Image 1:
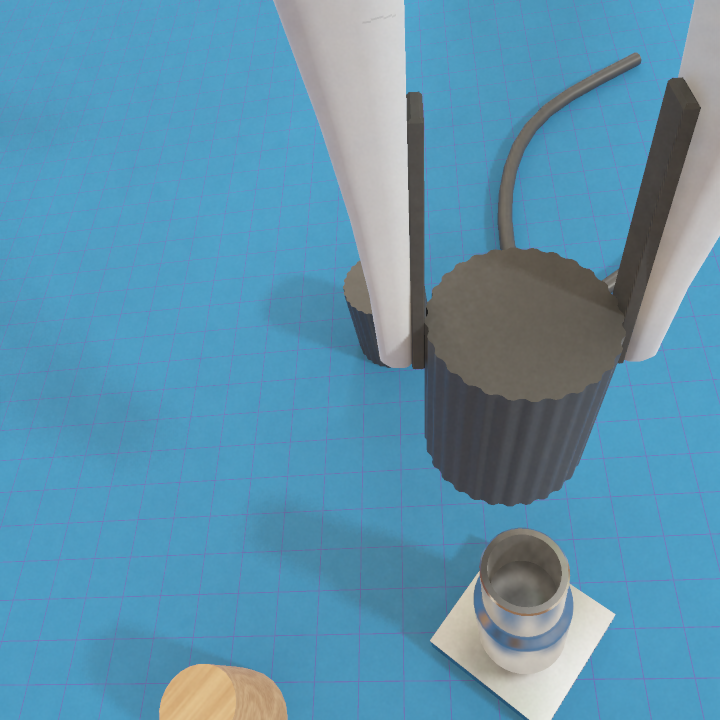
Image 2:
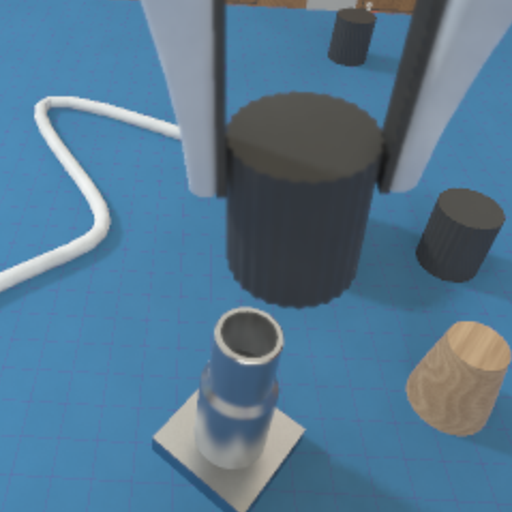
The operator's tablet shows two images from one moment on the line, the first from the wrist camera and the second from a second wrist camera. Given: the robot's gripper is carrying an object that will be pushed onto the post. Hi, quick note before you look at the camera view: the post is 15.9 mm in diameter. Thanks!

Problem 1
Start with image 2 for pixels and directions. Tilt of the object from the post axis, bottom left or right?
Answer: Right
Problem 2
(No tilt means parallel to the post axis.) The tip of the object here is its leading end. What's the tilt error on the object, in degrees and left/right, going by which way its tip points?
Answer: 5° right
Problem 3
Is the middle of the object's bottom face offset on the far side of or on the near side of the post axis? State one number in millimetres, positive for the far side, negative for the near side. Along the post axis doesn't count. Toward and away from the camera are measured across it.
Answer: -8.6
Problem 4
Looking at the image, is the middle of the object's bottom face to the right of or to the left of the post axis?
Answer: Right
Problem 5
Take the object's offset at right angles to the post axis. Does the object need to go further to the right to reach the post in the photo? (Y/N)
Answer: N
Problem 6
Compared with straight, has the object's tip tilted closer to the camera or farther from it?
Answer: Farther from the camera.
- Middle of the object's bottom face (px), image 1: x=502, y=434
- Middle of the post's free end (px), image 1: x=524, y=569
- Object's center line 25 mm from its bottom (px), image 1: x=521, y=329
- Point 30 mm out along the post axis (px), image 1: x=526, y=507
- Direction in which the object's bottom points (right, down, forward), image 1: [0.07, 0.58, 0.81]
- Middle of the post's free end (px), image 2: x=249, y=333
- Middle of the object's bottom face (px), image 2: x=290, y=256
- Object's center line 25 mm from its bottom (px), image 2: x=301, y=143
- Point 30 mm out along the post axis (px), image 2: x=268, y=238
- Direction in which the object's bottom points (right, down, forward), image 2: [0.07, 0.75, 0.66]
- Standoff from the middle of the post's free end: 34.8 mm
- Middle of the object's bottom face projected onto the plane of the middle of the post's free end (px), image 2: x=264, y=370
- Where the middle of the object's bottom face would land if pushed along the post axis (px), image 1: x=504, y=519
